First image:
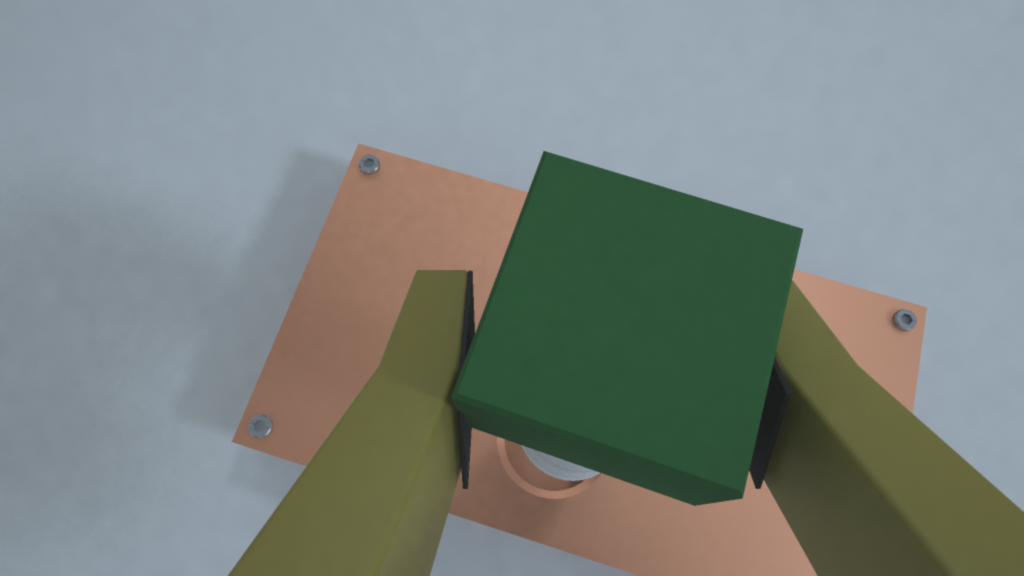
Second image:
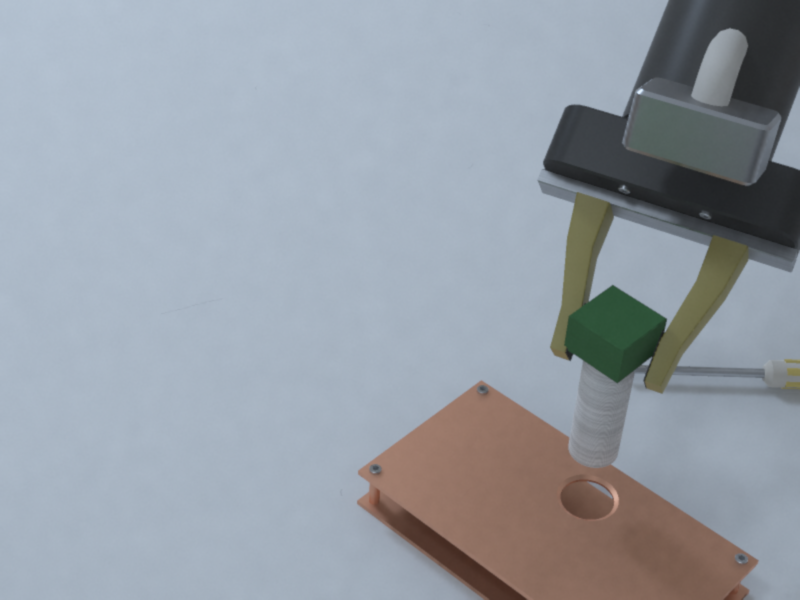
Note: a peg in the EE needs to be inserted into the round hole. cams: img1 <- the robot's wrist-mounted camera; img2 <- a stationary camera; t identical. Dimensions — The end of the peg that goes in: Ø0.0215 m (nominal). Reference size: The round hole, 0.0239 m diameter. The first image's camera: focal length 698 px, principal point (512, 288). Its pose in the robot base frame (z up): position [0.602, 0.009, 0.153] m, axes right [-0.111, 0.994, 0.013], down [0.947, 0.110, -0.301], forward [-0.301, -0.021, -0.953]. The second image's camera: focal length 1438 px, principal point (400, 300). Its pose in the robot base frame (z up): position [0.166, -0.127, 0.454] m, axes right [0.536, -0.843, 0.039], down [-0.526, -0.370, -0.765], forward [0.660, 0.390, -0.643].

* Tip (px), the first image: (571, 425)
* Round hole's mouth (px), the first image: (553, 439)
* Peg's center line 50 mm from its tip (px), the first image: (601, 371)
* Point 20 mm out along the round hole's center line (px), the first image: (560, 430)
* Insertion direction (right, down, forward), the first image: [-0.01, 0.30, 0.95]
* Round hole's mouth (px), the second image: (587, 497)
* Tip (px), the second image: (593, 449)
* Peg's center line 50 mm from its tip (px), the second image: (608, 366)
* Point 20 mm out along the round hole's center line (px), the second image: (593, 466)
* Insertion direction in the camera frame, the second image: [-0.04, 0.77, 0.64]
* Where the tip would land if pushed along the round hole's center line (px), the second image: (584, 496)
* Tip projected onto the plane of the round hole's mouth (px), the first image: (559, 439)

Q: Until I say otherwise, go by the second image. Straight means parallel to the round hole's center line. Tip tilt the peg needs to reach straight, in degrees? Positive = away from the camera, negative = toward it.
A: -2°

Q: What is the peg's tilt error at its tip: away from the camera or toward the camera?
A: The tip is off by 2° away from the camera.

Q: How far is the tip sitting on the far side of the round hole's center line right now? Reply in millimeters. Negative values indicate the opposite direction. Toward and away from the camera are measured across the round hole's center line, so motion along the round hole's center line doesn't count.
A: 0.3
